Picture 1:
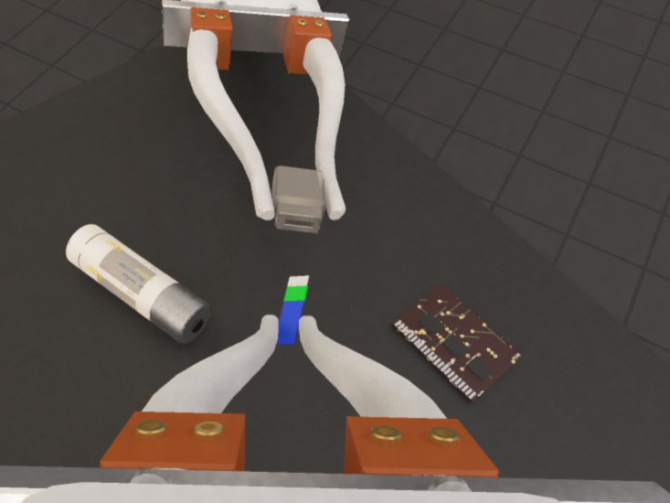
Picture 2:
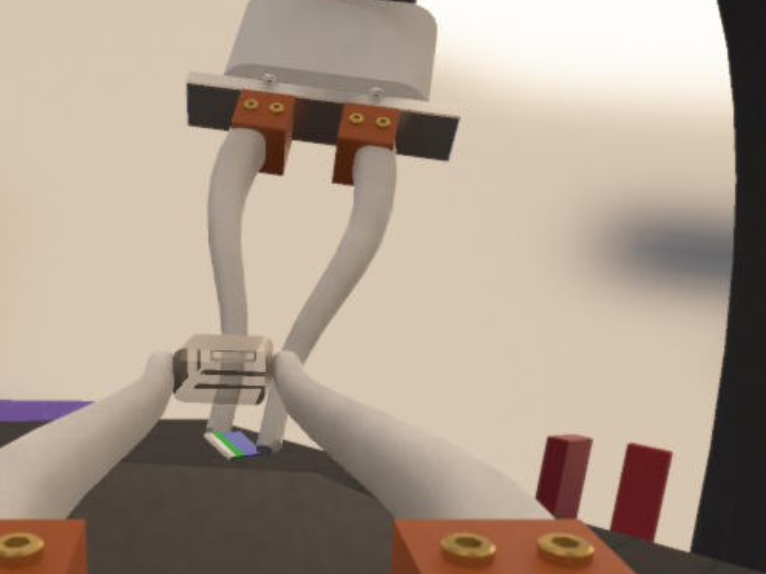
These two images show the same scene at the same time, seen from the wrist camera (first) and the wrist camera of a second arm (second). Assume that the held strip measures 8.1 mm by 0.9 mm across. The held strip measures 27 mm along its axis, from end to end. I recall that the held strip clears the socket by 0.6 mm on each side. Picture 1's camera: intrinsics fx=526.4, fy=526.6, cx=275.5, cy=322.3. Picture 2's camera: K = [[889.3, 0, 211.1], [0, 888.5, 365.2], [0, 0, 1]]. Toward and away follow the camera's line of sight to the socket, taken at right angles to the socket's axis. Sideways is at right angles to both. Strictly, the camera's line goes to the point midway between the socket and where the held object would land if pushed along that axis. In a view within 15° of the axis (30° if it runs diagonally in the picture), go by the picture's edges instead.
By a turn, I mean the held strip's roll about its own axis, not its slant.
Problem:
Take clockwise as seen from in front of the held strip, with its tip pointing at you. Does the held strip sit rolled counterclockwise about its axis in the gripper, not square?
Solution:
no
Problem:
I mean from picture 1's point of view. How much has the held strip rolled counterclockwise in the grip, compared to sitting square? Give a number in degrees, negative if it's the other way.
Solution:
30
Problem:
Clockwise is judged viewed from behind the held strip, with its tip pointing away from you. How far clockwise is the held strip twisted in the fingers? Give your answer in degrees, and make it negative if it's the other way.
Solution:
-30
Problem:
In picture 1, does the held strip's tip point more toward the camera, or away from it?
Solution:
away
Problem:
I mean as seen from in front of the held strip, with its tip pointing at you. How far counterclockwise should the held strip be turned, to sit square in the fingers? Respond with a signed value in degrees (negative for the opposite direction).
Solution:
30
